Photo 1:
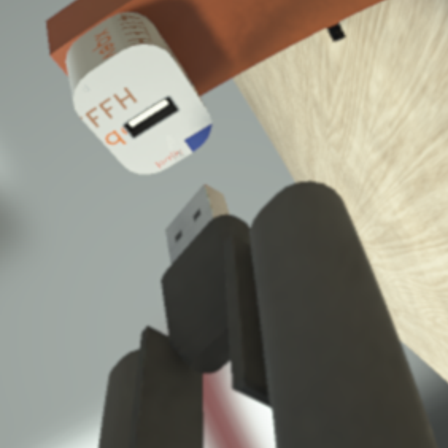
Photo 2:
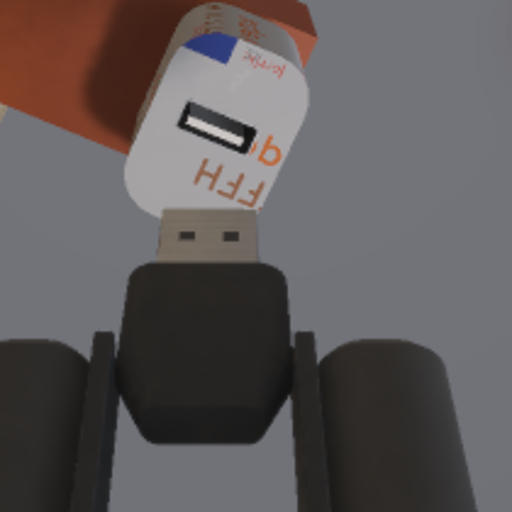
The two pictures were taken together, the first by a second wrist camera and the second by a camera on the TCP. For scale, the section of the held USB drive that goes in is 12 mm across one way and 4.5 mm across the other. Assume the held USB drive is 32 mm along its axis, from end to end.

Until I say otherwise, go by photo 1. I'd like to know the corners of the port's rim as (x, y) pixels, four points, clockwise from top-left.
(122, 125), (169, 95), (179, 110), (133, 138)
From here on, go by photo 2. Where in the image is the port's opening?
(217, 128)
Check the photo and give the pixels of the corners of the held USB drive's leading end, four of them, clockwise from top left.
(162, 207), (257, 207), (256, 237), (163, 237)
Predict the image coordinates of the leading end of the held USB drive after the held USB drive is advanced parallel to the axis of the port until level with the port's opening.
(212, 125)
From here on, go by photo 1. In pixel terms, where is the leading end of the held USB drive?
(193, 211)
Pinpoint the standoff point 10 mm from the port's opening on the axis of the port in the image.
(160, 141)
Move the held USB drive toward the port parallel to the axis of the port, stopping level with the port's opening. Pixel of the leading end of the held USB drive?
(154, 115)
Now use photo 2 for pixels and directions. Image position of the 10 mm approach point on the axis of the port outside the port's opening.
(216, 152)
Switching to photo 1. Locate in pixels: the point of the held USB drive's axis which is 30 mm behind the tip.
(223, 338)
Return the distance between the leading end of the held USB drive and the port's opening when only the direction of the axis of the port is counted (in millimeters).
34 mm
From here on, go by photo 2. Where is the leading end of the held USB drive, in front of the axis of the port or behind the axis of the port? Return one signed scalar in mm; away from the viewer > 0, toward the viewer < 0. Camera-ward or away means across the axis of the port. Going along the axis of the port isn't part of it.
0
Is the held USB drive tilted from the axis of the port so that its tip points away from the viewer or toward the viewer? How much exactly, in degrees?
toward, 10°
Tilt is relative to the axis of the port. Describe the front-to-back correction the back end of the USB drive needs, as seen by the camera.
Leaning toward the camera
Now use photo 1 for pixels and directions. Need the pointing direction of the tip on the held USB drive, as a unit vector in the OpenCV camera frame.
[-0.16, -0.75, 0.65]
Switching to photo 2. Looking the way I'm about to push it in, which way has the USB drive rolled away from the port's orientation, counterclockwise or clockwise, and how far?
Counterclockwise, 24°.
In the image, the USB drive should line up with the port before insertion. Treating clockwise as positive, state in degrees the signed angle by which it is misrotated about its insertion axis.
-24°
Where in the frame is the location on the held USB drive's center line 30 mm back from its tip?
(202, 410)
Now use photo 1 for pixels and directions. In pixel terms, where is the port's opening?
(151, 117)
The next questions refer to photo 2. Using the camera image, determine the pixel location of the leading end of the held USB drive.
(209, 222)
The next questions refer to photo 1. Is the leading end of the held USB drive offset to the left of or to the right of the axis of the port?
right
